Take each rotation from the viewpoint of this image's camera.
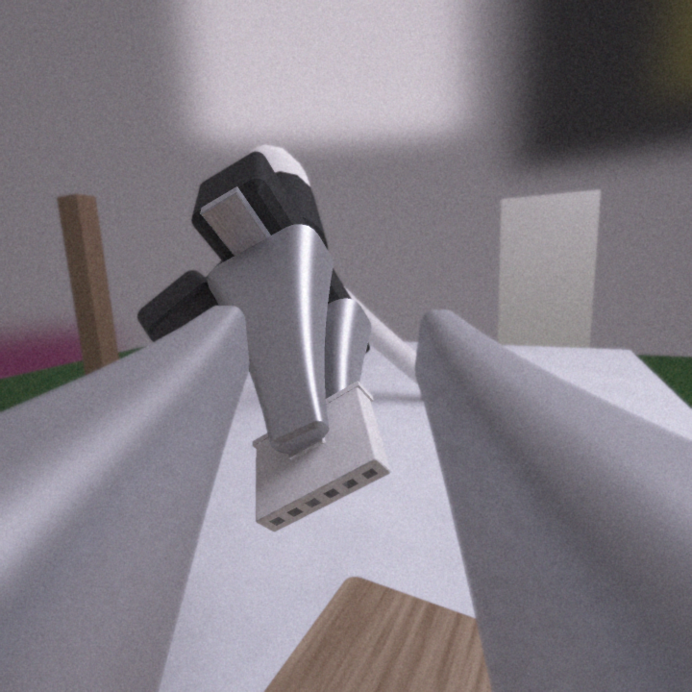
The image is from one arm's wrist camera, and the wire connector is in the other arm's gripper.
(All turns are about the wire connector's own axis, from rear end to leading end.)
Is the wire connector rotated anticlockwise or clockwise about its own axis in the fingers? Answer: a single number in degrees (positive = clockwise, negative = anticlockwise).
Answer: -6

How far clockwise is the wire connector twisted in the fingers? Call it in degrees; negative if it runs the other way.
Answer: -6
